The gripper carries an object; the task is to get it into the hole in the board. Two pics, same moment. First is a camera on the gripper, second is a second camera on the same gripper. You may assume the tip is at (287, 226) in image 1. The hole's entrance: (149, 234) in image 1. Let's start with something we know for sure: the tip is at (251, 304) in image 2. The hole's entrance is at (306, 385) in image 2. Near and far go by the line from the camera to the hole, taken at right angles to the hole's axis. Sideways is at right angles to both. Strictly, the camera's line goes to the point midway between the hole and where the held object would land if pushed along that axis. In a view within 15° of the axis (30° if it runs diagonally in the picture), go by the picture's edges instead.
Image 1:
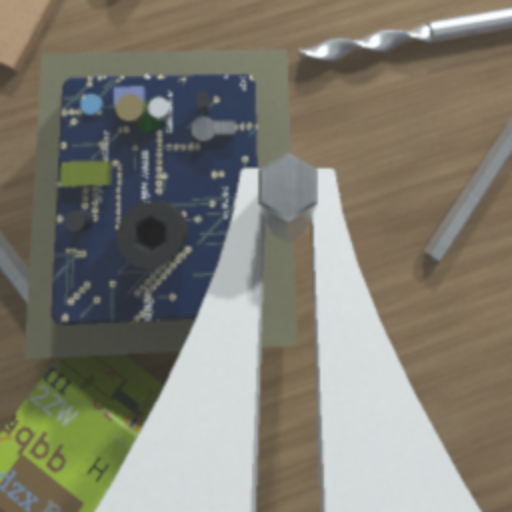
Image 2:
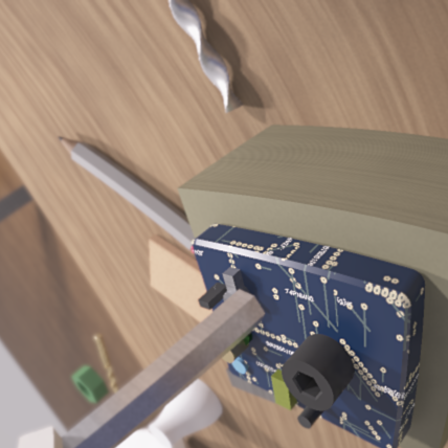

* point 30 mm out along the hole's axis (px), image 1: (113, 244)
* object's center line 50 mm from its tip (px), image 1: (287, 194)
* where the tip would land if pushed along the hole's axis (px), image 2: (286, 270)
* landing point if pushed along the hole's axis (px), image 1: (285, 224)
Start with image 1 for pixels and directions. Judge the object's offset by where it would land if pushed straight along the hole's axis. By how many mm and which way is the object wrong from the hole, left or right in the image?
28.4 mm right
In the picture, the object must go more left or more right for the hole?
More left
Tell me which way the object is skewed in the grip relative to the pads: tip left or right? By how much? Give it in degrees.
0.0 degrees
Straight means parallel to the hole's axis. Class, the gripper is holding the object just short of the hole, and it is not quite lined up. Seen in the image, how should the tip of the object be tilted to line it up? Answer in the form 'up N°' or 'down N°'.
up 5.8°
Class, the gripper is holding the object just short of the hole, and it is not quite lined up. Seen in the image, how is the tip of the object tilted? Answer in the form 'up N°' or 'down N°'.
down 5.8°
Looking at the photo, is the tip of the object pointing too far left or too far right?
It's pointing too far right.
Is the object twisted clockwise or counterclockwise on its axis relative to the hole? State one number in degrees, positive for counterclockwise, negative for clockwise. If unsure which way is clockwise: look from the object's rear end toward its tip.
-2.1
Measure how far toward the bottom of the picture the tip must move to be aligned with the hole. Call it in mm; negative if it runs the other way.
2.0
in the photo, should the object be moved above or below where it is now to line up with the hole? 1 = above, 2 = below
2
